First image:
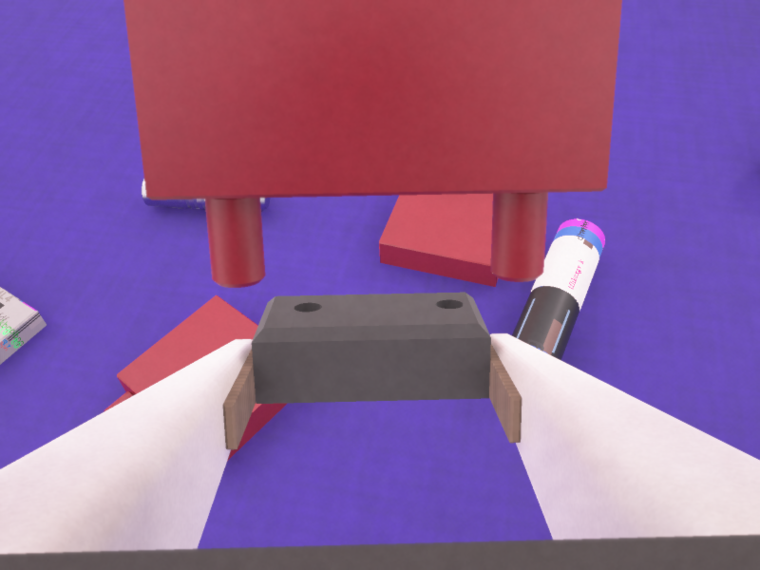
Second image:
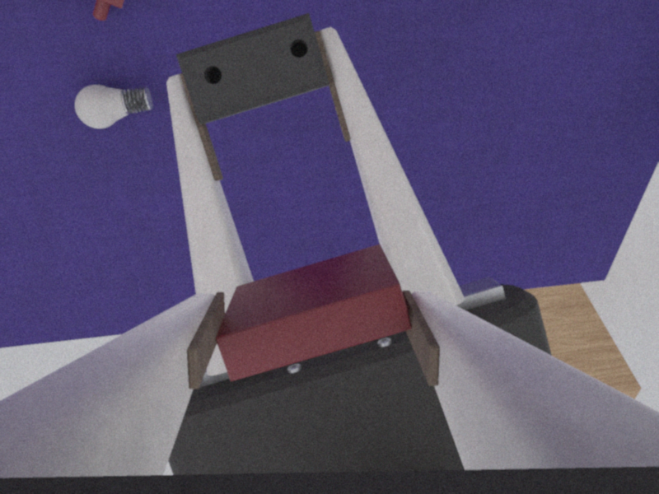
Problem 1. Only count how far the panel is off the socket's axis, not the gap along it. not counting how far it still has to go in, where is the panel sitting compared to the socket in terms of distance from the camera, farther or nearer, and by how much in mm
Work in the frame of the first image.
nearer, 71.7 mm
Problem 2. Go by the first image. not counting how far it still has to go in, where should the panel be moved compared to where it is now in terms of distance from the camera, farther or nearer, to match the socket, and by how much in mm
farther, 71.7 mm
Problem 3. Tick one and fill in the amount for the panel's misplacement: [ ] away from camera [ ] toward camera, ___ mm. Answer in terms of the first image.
Toward camera, 71.7 mm
